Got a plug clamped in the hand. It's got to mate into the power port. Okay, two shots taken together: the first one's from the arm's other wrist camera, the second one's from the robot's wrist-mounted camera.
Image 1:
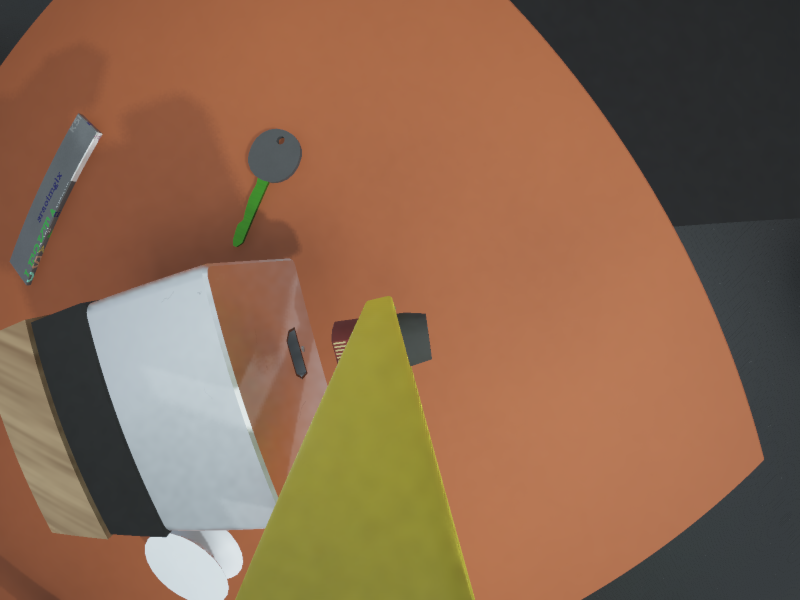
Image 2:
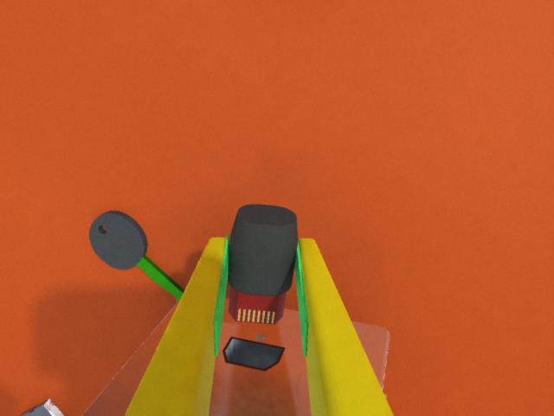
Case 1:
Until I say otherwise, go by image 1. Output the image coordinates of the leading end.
(337, 348)

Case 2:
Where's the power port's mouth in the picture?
(296, 354)

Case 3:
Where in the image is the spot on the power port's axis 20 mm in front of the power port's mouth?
(358, 340)

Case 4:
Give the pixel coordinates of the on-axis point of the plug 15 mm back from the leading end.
(386, 342)

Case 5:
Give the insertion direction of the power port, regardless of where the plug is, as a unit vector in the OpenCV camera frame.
[-0.97, 0.23, 0.07]

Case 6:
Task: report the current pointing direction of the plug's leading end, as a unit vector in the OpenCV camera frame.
[-0.99, 0.14, 0.06]

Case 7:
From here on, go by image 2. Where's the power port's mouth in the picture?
(251, 354)

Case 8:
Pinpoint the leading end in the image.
(255, 312)

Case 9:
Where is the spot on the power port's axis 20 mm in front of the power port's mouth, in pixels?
(252, 289)

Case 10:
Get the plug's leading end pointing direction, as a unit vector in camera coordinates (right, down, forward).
[-0.11, 0.91, 0.41]

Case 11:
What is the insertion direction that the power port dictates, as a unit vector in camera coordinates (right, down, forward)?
[-0.02, 0.92, 0.39]

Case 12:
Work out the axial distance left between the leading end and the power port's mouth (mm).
13

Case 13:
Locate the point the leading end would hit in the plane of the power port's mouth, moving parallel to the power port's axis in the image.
(255, 354)

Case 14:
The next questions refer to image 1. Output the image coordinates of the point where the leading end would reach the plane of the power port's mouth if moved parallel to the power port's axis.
(297, 357)

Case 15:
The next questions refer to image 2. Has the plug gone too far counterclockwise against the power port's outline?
Yes

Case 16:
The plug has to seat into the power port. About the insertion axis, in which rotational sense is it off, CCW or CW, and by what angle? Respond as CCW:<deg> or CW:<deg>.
CCW:17

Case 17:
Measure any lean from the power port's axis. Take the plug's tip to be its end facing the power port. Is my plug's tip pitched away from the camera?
Yes.

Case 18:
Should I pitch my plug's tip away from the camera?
No.
